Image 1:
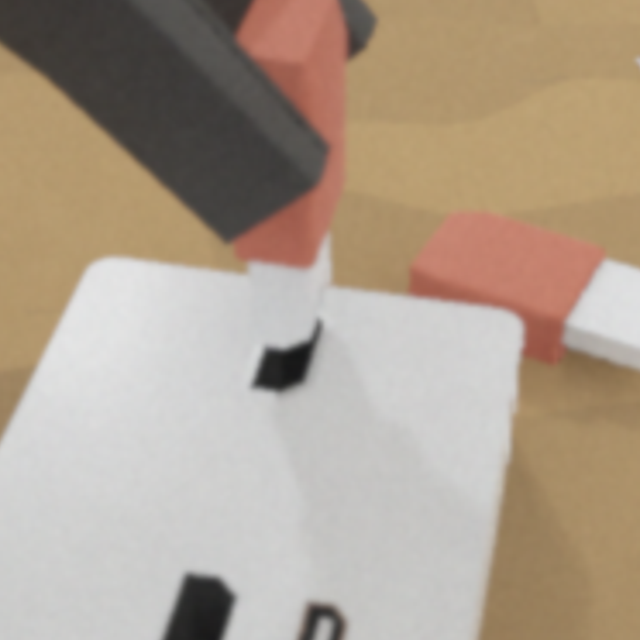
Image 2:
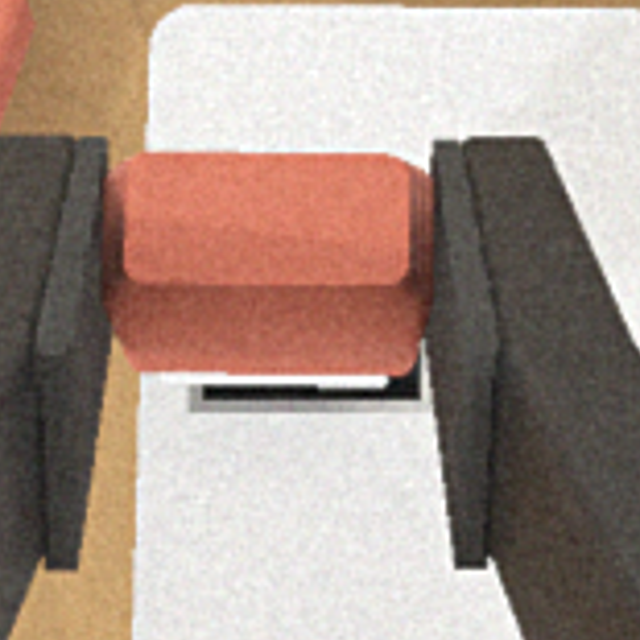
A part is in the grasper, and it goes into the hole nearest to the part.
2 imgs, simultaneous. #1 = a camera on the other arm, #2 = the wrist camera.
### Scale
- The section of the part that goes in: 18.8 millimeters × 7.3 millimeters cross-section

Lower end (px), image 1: (295, 306)
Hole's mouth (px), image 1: (289, 348)
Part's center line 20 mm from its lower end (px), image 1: (290, 185)
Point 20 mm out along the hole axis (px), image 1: (282, 234)
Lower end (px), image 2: (274, 342)
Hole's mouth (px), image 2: (311, 356)
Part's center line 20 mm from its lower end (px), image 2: (271, 292)
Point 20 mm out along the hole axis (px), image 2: (317, 312)
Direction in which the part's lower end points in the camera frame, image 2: [-0.03, 0.34, 0.94]
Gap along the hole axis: 5 mm
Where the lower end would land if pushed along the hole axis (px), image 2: (273, 353)
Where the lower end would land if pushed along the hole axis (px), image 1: (296, 334)
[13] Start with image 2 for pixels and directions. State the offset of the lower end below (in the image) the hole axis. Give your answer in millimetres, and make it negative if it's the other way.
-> 0
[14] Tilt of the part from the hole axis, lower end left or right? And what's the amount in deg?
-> 1° right
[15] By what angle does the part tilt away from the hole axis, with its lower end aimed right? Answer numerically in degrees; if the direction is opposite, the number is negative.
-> 1
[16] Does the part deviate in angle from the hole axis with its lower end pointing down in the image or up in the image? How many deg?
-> 1° down
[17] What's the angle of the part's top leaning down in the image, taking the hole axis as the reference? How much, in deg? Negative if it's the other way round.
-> -1
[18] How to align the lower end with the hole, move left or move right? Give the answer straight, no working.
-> Right
